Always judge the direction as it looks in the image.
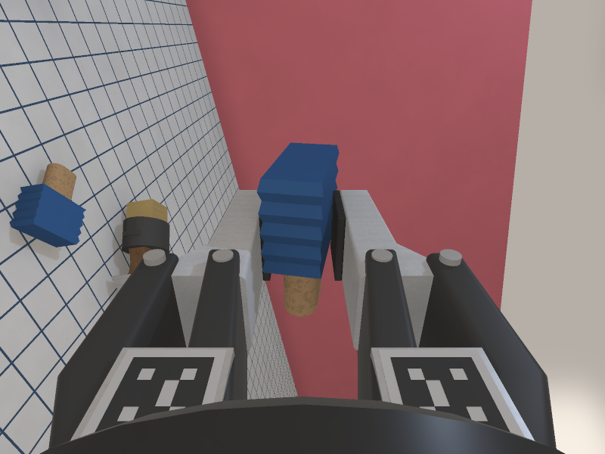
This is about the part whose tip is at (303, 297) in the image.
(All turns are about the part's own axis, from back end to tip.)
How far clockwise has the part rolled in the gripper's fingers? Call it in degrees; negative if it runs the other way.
11.0
